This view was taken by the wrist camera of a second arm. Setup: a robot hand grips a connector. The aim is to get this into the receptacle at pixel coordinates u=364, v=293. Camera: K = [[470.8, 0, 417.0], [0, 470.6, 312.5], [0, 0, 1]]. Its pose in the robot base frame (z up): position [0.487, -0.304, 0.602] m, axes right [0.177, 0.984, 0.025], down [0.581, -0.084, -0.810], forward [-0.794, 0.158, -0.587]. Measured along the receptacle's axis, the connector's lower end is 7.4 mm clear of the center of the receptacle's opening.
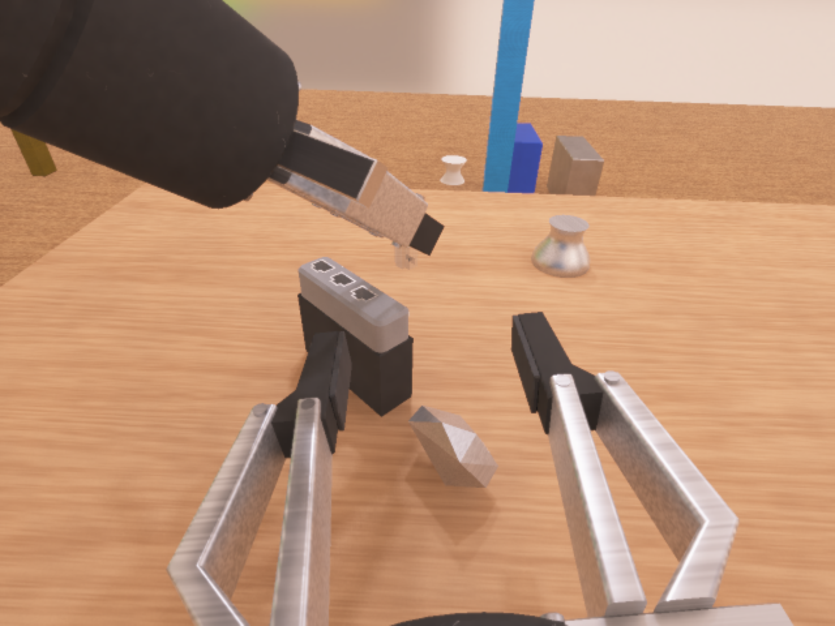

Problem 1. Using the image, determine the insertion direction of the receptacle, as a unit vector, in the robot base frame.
[0.00, 0.00, -1.00]
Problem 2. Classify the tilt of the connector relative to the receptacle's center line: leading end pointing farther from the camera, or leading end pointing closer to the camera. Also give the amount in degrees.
0 deg
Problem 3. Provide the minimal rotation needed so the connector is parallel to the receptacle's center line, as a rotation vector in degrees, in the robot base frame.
[0, 0, 0]
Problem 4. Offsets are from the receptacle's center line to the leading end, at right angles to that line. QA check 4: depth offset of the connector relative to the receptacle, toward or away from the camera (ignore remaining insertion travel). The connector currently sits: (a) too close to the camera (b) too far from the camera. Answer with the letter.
b
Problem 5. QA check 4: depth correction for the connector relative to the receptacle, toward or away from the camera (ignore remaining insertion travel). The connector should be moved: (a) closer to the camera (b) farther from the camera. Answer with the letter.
a
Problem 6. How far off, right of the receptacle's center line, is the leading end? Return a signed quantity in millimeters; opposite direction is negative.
23.2
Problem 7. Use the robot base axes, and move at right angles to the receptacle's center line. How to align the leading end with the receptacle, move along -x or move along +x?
+x
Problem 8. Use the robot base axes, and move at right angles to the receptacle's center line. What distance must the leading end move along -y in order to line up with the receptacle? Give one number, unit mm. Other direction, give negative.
25.1
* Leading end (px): [406, 264]
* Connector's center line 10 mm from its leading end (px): [406, 248]
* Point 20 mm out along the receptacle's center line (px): [362, 260]
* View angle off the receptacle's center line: 57 deg
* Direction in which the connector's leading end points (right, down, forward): [-0.03, 0.81, 0.59]
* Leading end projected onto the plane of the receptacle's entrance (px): [406, 275]
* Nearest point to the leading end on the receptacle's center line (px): [363, 281]
